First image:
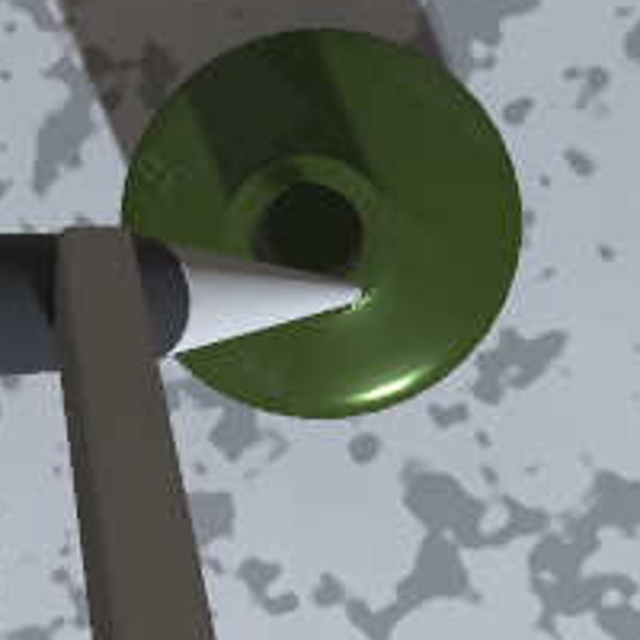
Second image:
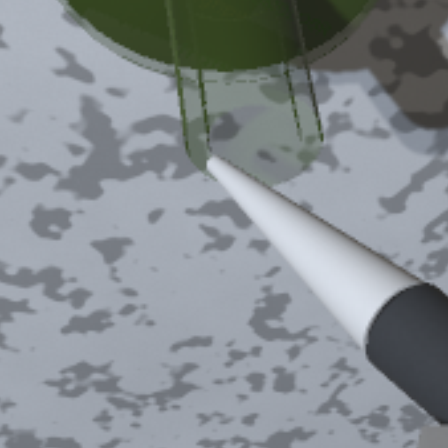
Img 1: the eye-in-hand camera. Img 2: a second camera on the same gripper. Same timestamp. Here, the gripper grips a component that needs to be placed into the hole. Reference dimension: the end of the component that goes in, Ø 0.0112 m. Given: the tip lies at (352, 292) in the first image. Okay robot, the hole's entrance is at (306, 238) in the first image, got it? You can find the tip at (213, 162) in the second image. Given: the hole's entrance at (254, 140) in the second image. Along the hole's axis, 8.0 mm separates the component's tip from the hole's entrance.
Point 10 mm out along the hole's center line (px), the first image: (303, 242)
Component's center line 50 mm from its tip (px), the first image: (28, 303)
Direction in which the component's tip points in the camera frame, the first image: [0.73, 0.00, 0.69]
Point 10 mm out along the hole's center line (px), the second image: (264, 195)
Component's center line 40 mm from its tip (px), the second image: (430, 347)
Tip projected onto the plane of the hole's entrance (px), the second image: (207, 118)
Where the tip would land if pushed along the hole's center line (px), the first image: (352, 286)

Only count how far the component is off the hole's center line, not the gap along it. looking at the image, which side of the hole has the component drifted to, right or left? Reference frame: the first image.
right

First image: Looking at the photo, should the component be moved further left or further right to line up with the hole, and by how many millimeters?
Further left, 5 mm

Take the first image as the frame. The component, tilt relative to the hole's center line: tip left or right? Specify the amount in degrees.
Right, 32°

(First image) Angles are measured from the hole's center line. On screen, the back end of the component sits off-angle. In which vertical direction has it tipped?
Up

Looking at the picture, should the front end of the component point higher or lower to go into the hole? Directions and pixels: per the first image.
higher

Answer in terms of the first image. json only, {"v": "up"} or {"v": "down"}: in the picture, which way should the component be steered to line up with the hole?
{"v": "up"}

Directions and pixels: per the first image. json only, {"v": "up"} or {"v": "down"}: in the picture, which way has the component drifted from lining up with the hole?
{"v": "down"}
